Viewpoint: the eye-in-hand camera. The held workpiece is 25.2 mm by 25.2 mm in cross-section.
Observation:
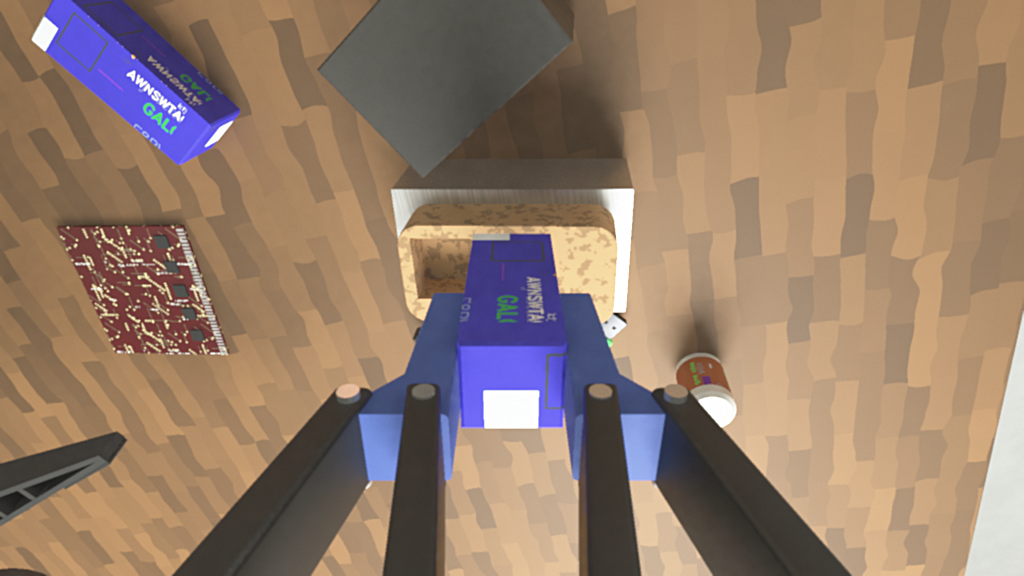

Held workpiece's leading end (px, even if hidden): [512, 267]
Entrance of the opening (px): [447, 269]
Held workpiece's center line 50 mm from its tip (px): [512, 348]
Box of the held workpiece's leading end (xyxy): [476, 234, 547, 297]
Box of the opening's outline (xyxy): [409, 238, 483, 300]
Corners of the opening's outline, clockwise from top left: [409, 238], [479, 238], [483, 300], [417, 298]
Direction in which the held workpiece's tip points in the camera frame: [0.00, -0.46, 0.89]
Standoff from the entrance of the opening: 16.9 mm
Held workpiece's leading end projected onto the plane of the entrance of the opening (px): [516, 245]
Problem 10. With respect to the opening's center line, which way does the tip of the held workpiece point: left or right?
Left
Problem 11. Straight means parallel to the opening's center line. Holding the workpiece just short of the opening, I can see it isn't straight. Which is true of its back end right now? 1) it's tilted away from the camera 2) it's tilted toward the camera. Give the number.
2
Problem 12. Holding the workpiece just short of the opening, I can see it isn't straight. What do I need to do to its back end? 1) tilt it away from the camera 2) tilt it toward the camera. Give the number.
1
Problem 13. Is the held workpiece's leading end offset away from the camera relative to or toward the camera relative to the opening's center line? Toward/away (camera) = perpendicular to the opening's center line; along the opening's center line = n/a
Toward
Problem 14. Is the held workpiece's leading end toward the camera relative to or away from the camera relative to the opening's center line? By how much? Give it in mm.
Toward, 18.5 mm
